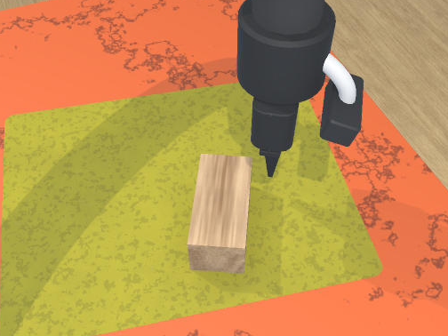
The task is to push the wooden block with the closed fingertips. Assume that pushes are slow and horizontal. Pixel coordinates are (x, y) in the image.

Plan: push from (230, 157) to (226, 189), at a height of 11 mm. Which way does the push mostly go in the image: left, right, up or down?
down

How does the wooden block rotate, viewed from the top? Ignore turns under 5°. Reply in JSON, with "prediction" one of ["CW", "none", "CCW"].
{"prediction": "none"}
